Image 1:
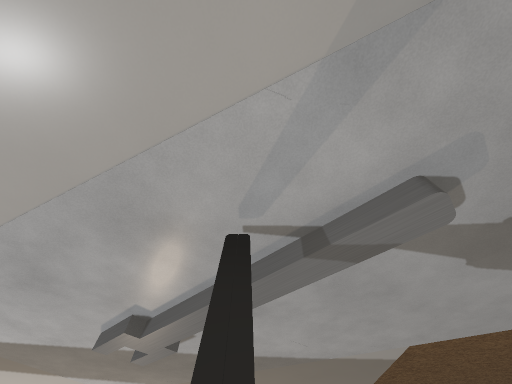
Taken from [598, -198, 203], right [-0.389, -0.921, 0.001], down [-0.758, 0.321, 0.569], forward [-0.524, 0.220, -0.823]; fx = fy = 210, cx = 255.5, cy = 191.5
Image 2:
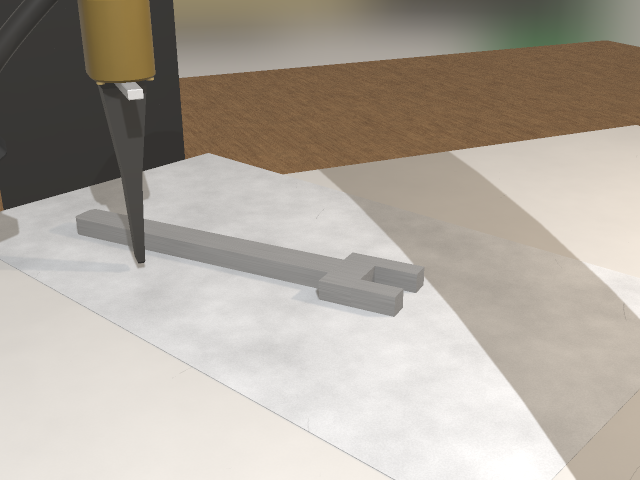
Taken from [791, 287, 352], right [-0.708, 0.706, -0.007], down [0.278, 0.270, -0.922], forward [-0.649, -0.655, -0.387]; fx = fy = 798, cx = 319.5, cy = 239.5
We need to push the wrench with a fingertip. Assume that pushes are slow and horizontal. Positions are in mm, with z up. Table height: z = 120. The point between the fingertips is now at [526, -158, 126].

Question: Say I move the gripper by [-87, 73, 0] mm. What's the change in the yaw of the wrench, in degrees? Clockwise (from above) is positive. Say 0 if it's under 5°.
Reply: 0

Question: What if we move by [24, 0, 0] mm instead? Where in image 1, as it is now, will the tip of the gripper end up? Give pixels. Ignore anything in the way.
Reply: [216, 203]

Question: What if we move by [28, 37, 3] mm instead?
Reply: [142, 224]
